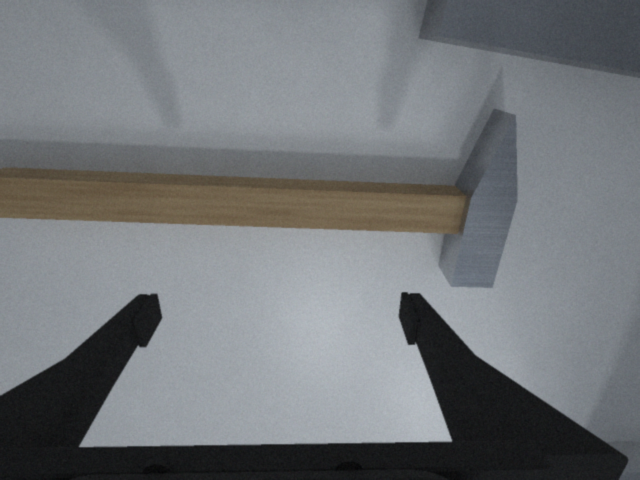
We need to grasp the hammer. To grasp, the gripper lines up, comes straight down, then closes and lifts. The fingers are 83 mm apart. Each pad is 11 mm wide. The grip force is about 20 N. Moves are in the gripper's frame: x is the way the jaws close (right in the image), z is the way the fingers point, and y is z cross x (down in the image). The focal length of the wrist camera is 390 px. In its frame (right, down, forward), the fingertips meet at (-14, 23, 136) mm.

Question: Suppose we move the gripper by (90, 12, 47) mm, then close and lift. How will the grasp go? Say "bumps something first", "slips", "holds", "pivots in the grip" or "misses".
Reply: holds

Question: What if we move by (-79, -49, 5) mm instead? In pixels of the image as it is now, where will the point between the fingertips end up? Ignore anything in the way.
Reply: (13, 163)

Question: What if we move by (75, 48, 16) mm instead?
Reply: (455, 371)

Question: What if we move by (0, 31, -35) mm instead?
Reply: (276, 455)

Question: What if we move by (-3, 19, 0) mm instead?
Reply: (273, 346)

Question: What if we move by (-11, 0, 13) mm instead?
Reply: (254, 284)

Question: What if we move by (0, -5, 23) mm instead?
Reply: (284, 260)
